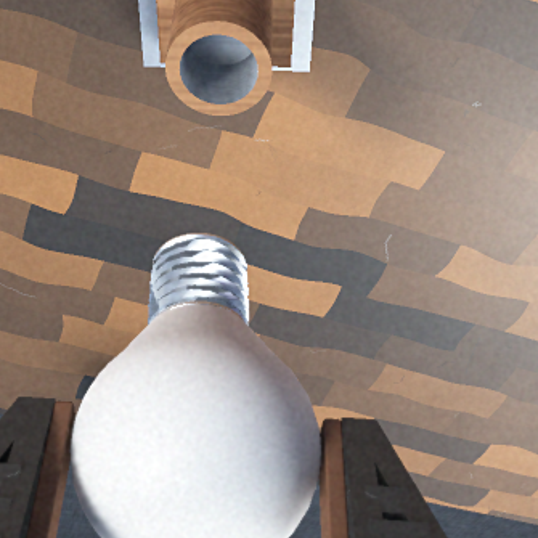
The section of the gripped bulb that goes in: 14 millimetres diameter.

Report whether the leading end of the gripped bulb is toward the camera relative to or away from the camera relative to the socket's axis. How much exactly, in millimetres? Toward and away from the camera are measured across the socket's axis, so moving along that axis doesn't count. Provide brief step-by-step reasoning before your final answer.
Leading end at (199, 265), socket at (218, 70)
Gap along the axis ≈ 52.9 mm
Pushed straight in, it lands at (216, 67)
Its miss has a component of 3.0 px toward the camera
Scale that way ≈ 4.73 px/mm
Offset = 3.0 / 4.73 = 0.6 mm
Answer: Toward, 0.6 mm
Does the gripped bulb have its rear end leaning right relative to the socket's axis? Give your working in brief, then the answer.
Leading end at (199, 265)
30 mm back along its center line: (197, 439)
If it were straight, that would be at (184, 438)
The difference has a component of 12.6 px right
At about 8.25 px/mm, that's 12.6 / 8.25 = 1.5 mm
Its rear end leans asin(1.5 / 30) = 3° that way, so its leading end points left
Answer: Yes
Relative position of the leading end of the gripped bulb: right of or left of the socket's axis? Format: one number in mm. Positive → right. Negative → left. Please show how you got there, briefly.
Leading end at (199, 265), socket at (218, 70)
Gap along the axis ≈ 52.9 mm
Pushed straight in, it lands at (216, 67)
Its miss has a component of 3.0 px left
Scale that way ≈ 5.36 px/mm
Offset = 3.0 / 5.36 = 0.6 mm
Answer: -0.6
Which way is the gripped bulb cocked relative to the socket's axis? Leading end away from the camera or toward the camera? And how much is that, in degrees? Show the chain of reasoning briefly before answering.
If it were straight, the gripped bulb would be seen about 44° from end-on
It's seen about 45° from end-on
Its rear end leans 45 - 44 = 1° away from the camera, so its leading end points toward the camera
Answer: Toward, 1°
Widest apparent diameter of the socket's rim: 79 px
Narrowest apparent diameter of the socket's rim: 69 px
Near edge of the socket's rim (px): (221, 34)
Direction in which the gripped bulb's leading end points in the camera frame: [-0.04, -0.75, 0.66]
